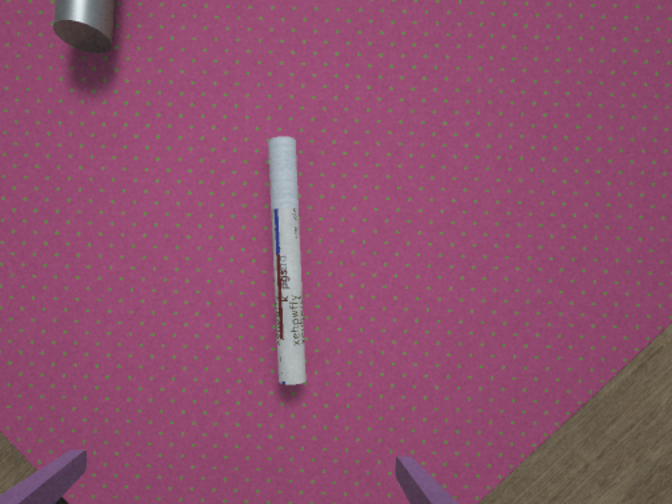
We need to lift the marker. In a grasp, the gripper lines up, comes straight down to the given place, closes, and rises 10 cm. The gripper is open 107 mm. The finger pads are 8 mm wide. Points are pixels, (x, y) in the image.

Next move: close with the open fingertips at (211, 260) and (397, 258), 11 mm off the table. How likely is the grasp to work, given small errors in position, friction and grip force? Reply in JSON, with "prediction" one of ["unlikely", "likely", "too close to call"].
{"prediction": "too close to call"}
